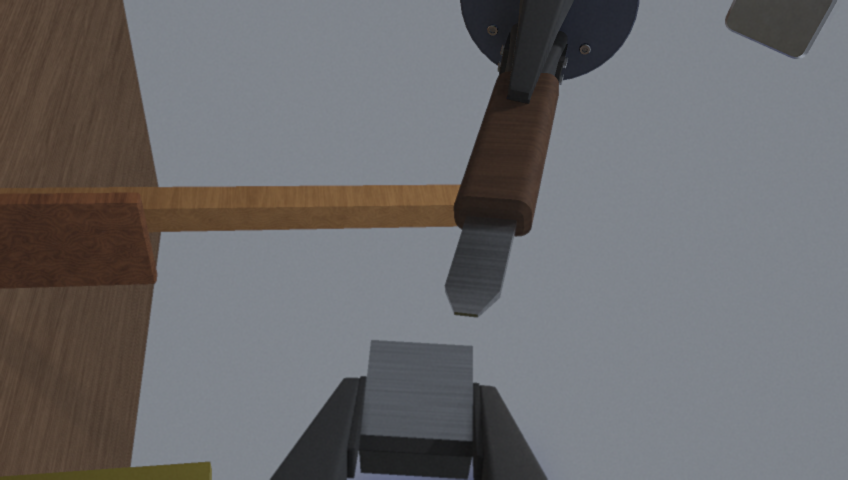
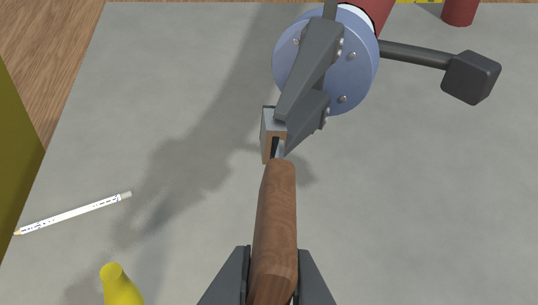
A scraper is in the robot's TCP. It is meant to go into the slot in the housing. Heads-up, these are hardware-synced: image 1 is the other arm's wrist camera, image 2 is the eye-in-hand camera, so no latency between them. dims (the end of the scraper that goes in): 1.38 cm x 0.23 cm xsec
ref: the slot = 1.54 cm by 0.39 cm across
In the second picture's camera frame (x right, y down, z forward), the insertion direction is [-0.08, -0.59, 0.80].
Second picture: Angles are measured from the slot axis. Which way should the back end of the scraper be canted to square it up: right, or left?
It should be canted right.
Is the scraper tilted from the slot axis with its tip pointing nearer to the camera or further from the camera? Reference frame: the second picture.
Further
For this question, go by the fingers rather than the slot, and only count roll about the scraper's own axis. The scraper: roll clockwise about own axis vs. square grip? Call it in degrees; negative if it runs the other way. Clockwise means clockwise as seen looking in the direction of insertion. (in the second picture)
11
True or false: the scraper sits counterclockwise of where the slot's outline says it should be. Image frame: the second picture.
False.
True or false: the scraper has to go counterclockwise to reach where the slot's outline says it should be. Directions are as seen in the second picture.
True.
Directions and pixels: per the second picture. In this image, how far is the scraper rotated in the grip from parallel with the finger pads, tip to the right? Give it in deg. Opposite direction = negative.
0
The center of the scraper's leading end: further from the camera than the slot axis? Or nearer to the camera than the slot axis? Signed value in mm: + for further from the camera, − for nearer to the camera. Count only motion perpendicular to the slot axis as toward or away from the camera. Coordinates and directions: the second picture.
-9.8
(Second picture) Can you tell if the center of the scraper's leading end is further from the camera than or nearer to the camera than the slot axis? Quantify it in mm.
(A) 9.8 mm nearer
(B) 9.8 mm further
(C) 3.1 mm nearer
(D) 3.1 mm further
A
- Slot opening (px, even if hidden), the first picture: [421, 356]
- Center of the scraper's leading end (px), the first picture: [465, 314]
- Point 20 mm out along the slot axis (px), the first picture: [425, 286]
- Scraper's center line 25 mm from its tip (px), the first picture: [484, 247]
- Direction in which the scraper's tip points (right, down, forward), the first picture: [-0.23, 0.64, -0.74]
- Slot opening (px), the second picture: [274, 148]
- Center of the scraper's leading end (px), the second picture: [278, 146]
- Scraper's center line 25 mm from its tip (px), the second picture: [277, 167]
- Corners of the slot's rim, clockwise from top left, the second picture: [272, 136], [279, 136], [276, 159], [269, 159]
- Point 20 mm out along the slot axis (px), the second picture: [277, 171]
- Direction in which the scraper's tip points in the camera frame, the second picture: [0.04, -0.41, 0.91]
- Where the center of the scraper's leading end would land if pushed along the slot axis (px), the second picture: [276, 132]
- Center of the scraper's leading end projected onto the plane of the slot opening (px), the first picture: [465, 358]
